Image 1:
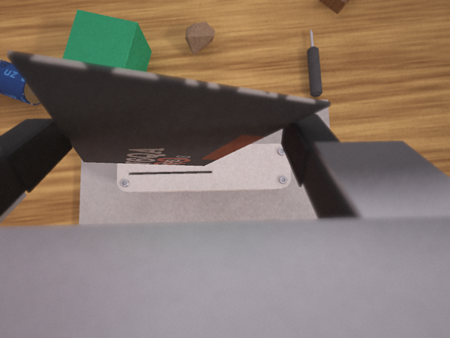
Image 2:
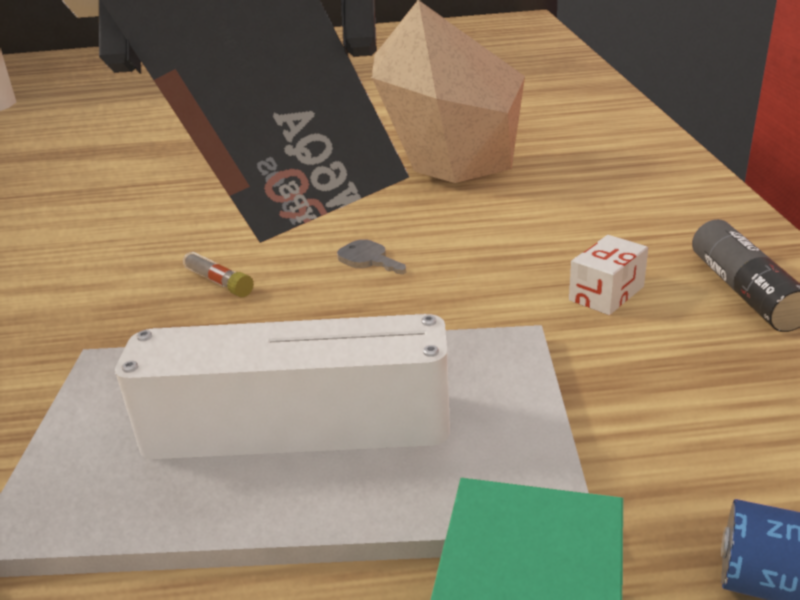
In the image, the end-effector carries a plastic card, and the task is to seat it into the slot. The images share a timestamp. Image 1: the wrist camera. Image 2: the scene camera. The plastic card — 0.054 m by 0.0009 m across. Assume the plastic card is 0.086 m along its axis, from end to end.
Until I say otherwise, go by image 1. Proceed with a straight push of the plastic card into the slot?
Not yet. Tilt the plastic card's rear end 22 deg left and 2 deg down in the image, pivoting on its tip. Then push it straight in.
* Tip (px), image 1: [149, 163]
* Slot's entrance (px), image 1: [170, 172]
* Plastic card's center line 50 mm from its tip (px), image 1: [168, 137]
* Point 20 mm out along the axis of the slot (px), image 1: [163, 169]
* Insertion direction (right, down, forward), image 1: [-0.01, 0.11, 0.99]
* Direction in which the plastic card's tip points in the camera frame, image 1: [-0.38, 0.14, 0.92]
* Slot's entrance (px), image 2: [347, 336]
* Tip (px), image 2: [333, 210]
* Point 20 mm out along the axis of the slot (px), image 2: [341, 287]
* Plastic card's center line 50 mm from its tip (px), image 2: [251, 70]
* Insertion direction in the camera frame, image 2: [0.06, 0.85, 0.53]
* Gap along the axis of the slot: 49 mm
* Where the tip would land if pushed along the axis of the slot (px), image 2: [347, 336]
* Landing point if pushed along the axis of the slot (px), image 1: [169, 172]
